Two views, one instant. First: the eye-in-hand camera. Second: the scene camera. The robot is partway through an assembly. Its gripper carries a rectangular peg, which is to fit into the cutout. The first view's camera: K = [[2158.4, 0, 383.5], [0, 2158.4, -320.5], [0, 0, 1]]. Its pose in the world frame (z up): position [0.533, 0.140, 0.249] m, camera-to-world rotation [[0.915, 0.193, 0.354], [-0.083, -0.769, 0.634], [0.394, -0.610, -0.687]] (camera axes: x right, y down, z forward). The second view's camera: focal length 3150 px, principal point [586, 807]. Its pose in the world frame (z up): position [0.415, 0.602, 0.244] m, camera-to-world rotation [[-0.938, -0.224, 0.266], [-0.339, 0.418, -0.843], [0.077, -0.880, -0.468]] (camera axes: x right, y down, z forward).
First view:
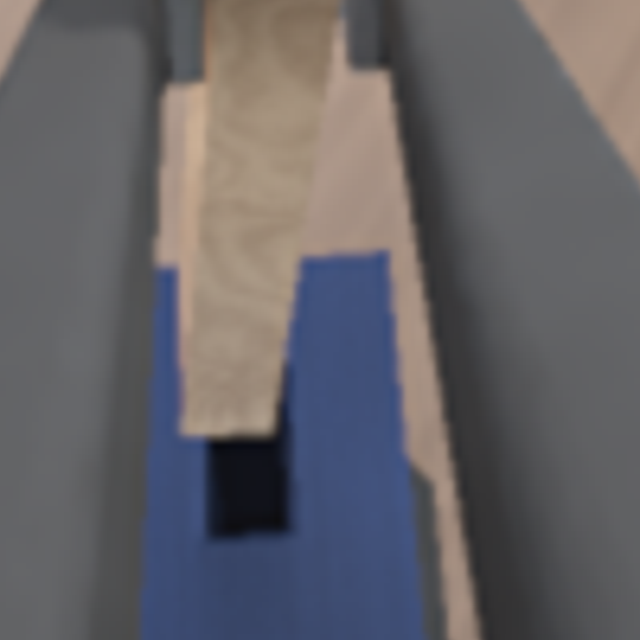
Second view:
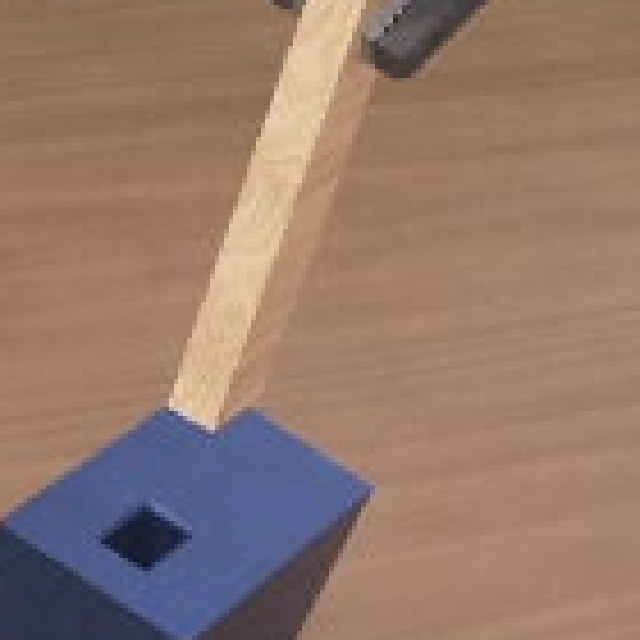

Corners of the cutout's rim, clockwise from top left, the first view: [201, 370], [280, 364], [289, 529], [206, 536]
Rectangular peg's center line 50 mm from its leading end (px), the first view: [255, 50]
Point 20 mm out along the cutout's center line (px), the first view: [235, 365]
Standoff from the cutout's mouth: 0.0250 m

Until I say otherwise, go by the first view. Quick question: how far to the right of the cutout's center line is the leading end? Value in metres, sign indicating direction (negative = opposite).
-0.0008

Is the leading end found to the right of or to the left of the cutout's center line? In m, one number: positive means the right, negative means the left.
-0.0008
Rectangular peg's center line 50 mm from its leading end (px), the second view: [323, 91]
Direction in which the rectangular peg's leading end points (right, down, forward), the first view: [-0.10, 0.64, 0.76]
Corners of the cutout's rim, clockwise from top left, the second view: [99, 538], [149, 501], [192, 530], [144, 567]
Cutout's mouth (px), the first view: [244, 447]
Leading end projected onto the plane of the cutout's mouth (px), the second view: [151, 537]
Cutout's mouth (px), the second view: [147, 534]
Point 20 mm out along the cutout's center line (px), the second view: [196, 427]
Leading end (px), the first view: [223, 344]
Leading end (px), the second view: [214, 402]
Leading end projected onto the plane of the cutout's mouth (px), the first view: [236, 448]

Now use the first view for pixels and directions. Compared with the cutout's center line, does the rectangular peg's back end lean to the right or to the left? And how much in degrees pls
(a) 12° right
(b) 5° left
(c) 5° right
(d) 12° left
c

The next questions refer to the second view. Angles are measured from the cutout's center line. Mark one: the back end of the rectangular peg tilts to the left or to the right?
left

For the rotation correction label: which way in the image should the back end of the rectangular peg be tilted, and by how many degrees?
Right, 5°

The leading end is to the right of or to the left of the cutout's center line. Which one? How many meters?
Right, 0.0008 m
